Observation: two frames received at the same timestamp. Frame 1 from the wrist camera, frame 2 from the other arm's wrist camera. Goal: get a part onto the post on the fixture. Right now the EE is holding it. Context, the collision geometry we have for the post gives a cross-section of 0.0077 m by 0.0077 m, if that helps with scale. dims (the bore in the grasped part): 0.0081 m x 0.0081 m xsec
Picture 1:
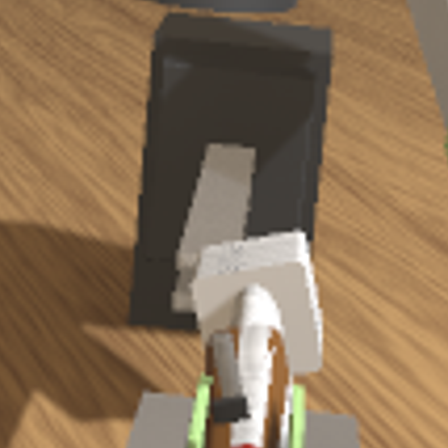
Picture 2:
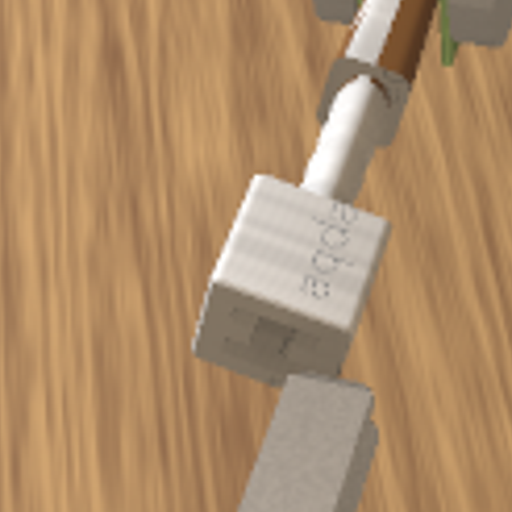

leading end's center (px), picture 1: x=260, y=290
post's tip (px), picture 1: x=204, y=287
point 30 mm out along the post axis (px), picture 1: x=185, y=376
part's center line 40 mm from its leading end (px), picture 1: x=247, y=418
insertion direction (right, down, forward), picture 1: [0.07, -0.18, 0.98]
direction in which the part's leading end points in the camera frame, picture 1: [0.07, -0.18, 0.98]
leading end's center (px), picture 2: x=269, y=345
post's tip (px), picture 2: x=338, y=395
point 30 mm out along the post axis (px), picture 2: x=425, y=145
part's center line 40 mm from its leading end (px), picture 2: x=389, y=34
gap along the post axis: 3 mm
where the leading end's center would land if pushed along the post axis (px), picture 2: x=260, y=370
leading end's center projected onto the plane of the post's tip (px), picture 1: x=261, y=283
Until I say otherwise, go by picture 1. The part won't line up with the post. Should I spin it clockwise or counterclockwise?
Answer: Spin it 16.7° clockwise.
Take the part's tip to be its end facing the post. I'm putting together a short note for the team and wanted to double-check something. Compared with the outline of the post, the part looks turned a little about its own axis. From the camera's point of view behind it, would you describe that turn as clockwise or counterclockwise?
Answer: Counterclockwise
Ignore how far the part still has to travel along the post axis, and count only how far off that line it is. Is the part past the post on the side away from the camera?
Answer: No
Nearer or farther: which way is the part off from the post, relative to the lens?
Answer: Nearer
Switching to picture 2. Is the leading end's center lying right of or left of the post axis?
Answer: left
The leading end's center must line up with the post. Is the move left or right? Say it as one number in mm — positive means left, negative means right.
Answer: -7
